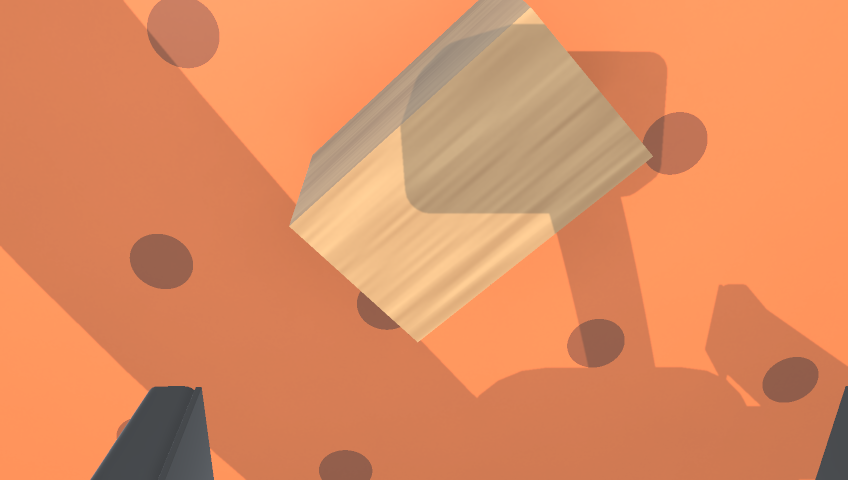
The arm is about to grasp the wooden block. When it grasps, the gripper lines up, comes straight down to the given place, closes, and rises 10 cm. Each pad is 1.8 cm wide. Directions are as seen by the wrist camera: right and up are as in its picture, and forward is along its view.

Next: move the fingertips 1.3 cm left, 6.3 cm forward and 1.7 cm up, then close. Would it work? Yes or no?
No

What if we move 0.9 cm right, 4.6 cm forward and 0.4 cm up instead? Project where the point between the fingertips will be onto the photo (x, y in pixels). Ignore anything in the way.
(537, 355)

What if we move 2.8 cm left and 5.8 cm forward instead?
(358, 366)
